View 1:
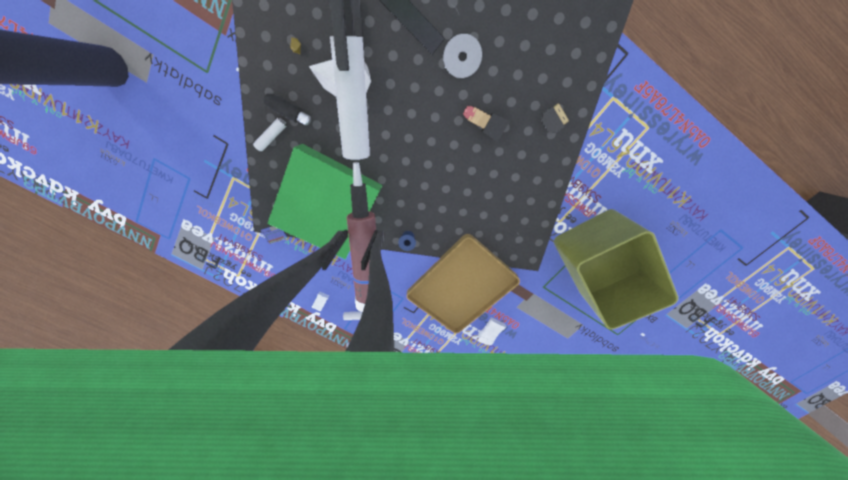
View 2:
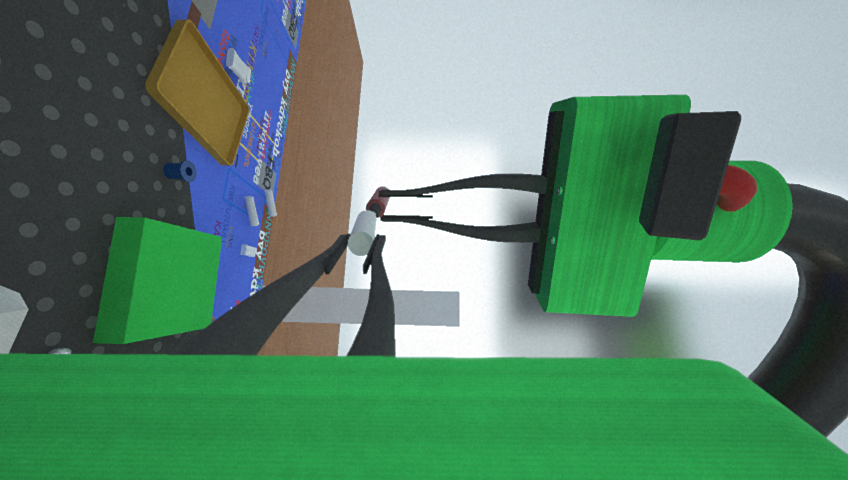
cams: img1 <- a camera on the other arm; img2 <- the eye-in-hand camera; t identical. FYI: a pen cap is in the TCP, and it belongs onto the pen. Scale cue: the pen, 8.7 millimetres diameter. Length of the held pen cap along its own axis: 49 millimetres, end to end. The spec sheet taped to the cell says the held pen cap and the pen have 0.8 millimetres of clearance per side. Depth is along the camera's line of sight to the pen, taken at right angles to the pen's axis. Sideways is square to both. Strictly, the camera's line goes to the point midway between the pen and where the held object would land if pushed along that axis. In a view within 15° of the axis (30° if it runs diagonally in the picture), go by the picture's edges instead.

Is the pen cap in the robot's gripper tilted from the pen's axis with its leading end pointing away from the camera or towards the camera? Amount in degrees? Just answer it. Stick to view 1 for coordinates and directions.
5 degrees away

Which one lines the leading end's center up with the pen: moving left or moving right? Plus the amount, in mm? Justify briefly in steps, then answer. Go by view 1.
Leading end at (356,155), pen at (356,162)
Gap along the axis ≈ 3.0 mm
Pushed straight on, it lands at (356,161)
Its miss has a component of 1.0 px right
Scale that way ≈ 2.07 px/mm
Offset = 1.0 / 2.07 = 0.5 mm
=> 0.5 mm left

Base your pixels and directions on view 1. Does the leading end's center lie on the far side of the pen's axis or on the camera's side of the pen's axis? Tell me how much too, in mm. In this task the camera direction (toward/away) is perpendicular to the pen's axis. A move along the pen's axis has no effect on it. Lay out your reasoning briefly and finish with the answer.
View 1: leading end at (356,155), pen at (356,162)
View 2: leading end at (366,219), pen at (370,218)
Let g be the gap along the axis, d the offset away from view 1's camera, and s the offset to the right in view 1
s ≈ 0.5 mm
In view 1 it looks 3.4 mm out along the axis: 0.98 g + 0.22 d = 3.4
In view 2 it looks -1.8 mm across the axis (right is positive): -0.76 d - 0.65 s = -1.8
Solving: g = 3.0 mm, d = 1.9 mm
=> 1.9 mm to the far side
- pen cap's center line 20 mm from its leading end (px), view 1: (352,112)
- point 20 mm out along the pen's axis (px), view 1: (352,119)
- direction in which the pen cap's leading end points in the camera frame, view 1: [-0.02, 0.85, 0.52]
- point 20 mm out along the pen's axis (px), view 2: (366,227)
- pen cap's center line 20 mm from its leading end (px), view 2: (364,228)
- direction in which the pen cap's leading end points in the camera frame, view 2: [-0.09, -0.30, 0.95]
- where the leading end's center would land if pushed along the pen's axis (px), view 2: (367,218)
